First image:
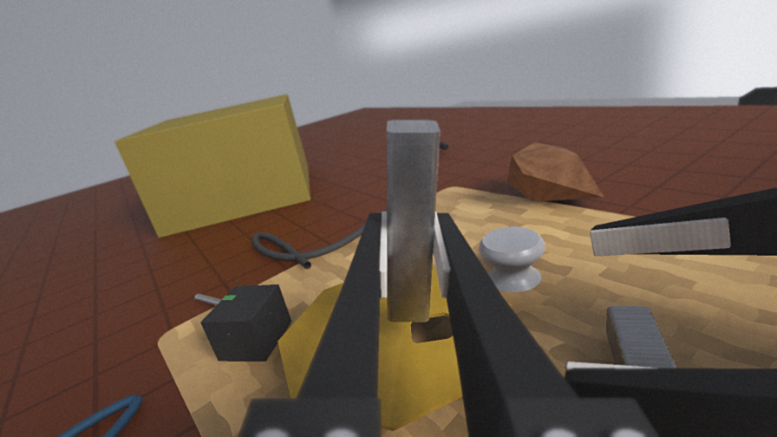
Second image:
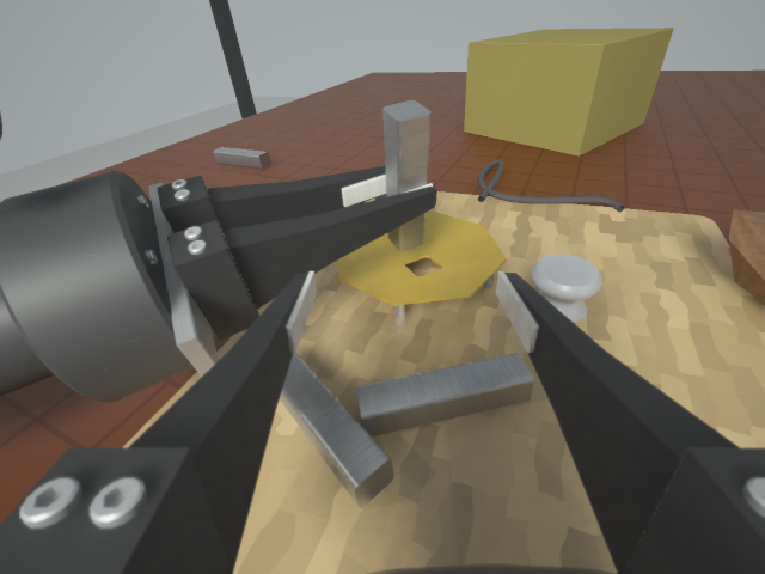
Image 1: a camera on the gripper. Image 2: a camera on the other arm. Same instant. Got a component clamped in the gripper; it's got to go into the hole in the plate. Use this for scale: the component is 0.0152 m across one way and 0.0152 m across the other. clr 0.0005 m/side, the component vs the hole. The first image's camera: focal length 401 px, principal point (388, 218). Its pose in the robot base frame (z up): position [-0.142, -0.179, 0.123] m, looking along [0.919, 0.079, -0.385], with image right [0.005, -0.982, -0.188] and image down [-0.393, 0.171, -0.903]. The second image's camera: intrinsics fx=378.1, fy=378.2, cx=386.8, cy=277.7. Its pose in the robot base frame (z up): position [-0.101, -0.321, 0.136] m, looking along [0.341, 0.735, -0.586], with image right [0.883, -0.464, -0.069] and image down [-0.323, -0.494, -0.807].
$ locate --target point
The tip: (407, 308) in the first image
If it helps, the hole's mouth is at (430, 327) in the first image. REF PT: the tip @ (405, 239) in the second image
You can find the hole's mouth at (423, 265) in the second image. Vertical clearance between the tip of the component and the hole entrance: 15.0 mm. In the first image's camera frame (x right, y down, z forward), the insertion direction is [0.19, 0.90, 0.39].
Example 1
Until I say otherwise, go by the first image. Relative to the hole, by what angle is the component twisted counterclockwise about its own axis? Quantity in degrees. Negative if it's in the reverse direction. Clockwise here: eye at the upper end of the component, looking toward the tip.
-1

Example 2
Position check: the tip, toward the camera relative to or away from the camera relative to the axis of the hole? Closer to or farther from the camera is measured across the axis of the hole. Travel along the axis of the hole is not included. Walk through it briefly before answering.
The first image: tip at (407, 308), hole at (430, 327)
The second image: tip at (405, 239), hole at (423, 265)
Let g be the gap along the axis, d the offset away from the first image's camera, and s the offset to the right in the first image
s ≈ -7.3 mm
In the first image it looks 8.1 mm out along the axis: 0.78 g + 0.62 d + 0.02 s = 8.1
In the second image it looks -8.8 mm across the axis (right is positive): 0.82 d + 0.57 s = -8.8
Solving: g = 15.1 mm, d = -5.7 mm
Answer: Toward

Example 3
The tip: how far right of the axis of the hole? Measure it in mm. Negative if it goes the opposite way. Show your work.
Tip at (407, 308), hole at (430, 327)
Gap along the axis ≈ 15.0 mm
Pushed straight in, it lands at (414, 340)
Its miss has a component of 18.6 px left
Scale that way ≈ 2.55 px/mm
Offset = 18.6 / 2.55 = 7.3 mm
Answer: -7.3

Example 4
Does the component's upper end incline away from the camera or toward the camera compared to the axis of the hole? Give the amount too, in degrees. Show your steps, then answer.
If it were straight, the component would be seen about 54° from end-on
It's seen about 51° from end-on
Its upper end leans 54 - 51 = 3° toward the camera, so its tip points away from the camera
Answer: Toward, 3°

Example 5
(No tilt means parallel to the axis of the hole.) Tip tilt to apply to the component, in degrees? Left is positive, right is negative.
-11°

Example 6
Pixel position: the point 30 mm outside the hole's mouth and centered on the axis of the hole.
(418, 262)

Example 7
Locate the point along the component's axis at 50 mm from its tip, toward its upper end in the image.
(411, 182)

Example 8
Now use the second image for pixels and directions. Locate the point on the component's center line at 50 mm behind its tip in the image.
(406, 151)

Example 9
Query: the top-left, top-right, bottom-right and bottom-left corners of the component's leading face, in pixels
(386, 235), (411, 226), (425, 243), (400, 252)

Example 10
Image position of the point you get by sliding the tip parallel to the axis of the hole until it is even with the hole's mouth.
(407, 263)

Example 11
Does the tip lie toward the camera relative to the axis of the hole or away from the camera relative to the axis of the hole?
Away
